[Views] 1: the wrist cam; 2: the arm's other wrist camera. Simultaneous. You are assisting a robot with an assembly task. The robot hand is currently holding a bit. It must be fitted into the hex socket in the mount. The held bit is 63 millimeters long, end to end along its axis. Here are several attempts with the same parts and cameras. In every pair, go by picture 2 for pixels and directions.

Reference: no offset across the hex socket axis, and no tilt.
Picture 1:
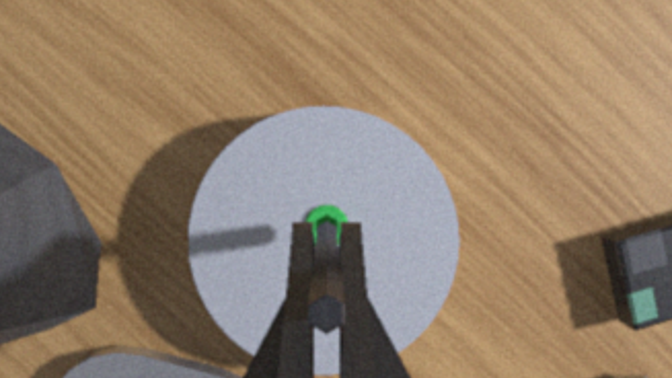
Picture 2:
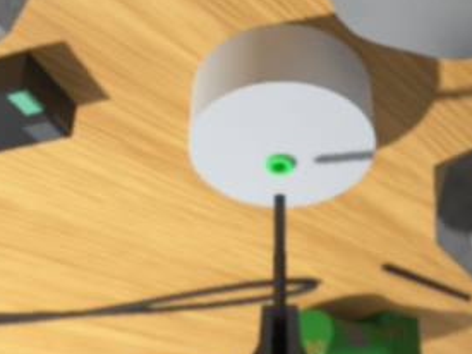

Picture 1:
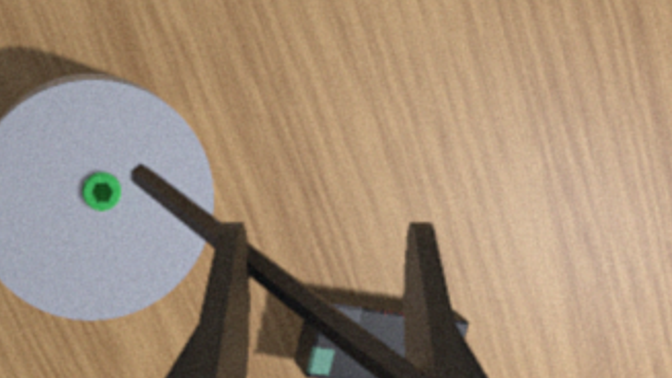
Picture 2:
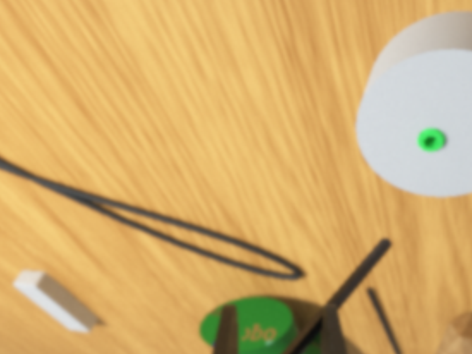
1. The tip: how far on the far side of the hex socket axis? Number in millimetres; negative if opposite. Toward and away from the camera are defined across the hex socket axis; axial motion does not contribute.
+8.0
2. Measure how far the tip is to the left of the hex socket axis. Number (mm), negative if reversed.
+5.0
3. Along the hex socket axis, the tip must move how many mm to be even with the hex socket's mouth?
28.4 mm

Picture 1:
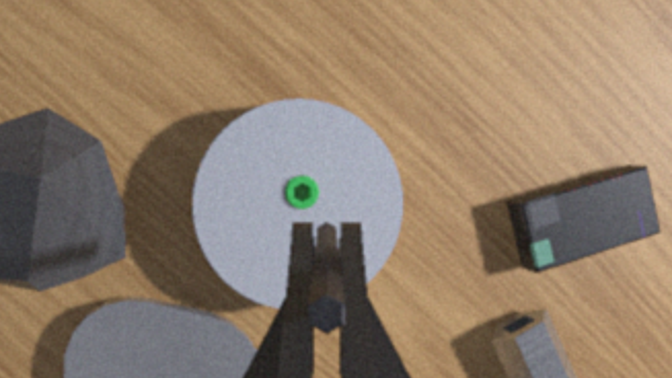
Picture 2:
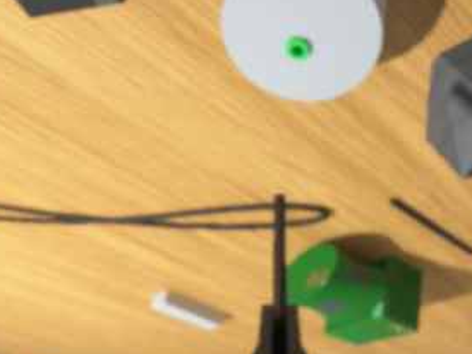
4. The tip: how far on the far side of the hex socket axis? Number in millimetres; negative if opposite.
-3.9
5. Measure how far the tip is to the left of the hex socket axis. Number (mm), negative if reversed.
-2.4
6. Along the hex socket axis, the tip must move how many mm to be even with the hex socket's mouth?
48.9 mm
